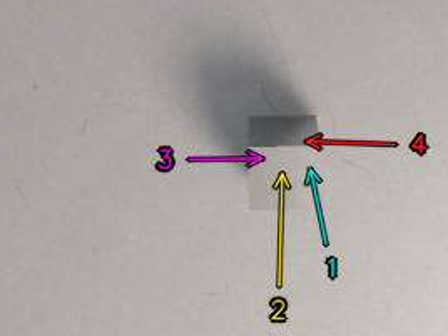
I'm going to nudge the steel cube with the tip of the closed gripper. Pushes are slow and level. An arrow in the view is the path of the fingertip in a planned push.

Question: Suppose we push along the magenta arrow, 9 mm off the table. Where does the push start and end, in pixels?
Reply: From (188, 159) to (262, 158)

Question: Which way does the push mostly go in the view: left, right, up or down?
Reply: right

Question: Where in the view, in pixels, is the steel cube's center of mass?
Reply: (282, 162)

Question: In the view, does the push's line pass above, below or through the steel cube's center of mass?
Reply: Through it

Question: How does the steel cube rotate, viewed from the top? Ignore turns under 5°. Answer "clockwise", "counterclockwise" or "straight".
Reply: straight
